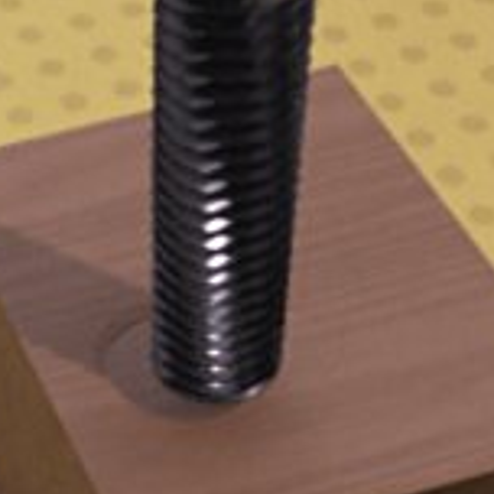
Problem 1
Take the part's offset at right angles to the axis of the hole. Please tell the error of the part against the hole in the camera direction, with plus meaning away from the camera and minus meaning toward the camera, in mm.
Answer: -1.8 mm

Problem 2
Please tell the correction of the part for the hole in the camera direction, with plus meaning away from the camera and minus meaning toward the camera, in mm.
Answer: +1.8 mm

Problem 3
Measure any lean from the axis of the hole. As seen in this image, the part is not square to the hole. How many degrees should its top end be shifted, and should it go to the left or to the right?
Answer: 6 degrees, to the right

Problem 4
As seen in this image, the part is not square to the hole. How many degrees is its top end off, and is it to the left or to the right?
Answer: 6 degrees, to the left

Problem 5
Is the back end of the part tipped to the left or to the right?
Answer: left

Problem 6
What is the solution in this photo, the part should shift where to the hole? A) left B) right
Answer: A

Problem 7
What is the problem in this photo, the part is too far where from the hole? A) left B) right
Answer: B

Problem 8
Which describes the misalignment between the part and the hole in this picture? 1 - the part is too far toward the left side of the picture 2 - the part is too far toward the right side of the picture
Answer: 2
